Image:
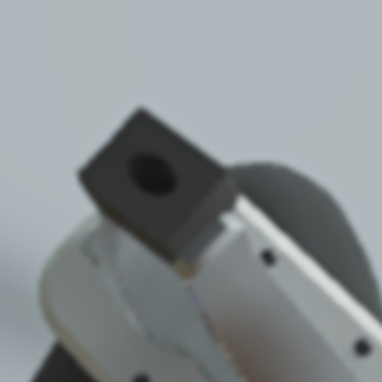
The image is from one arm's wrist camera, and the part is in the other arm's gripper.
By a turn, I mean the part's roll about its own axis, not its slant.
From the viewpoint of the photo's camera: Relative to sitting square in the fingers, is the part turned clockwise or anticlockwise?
anticlockwise

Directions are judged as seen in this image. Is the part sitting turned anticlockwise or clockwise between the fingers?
anticlockwise

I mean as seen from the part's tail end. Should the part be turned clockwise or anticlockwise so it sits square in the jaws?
anticlockwise

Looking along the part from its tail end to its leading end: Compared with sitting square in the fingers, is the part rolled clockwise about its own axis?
yes
